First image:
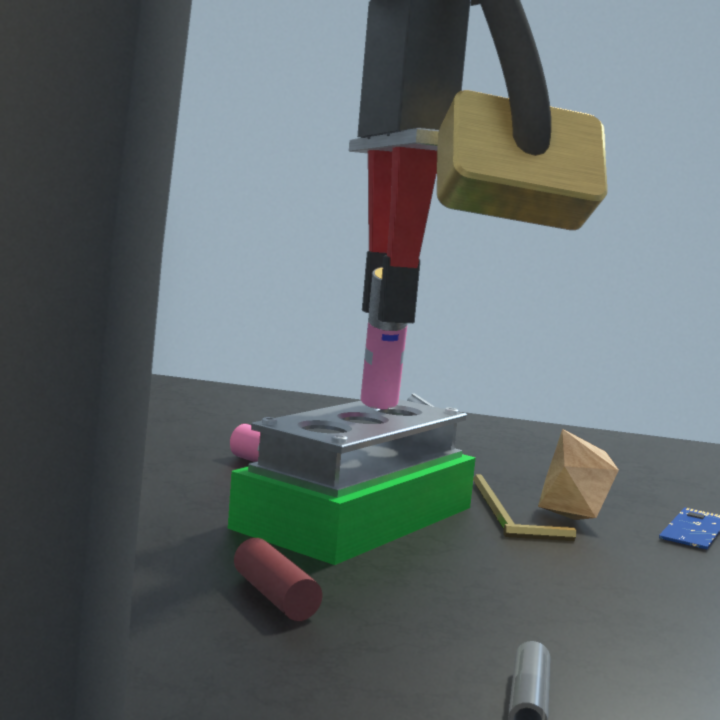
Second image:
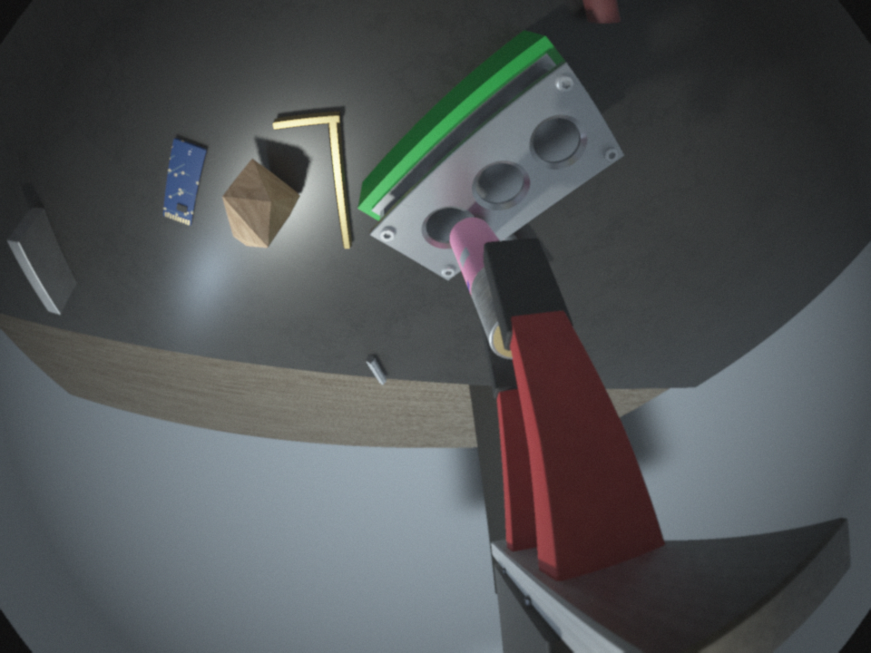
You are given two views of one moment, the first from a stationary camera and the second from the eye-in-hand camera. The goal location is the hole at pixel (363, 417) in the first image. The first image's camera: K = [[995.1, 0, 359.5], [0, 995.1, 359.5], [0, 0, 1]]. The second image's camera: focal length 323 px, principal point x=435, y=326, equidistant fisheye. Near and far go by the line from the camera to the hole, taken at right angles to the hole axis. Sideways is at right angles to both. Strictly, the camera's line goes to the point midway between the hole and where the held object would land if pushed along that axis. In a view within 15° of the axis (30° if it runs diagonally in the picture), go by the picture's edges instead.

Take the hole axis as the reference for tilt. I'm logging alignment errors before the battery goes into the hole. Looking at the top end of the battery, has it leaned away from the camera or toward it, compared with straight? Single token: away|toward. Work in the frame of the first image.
toward

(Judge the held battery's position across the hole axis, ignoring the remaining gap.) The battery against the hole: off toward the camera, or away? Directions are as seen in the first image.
away

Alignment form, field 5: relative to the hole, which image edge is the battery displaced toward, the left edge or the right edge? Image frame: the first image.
Right edge

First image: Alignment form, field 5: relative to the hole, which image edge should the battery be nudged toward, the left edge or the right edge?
Left edge

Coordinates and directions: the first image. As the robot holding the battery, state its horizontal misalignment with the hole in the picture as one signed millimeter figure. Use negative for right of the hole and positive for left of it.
-7 mm
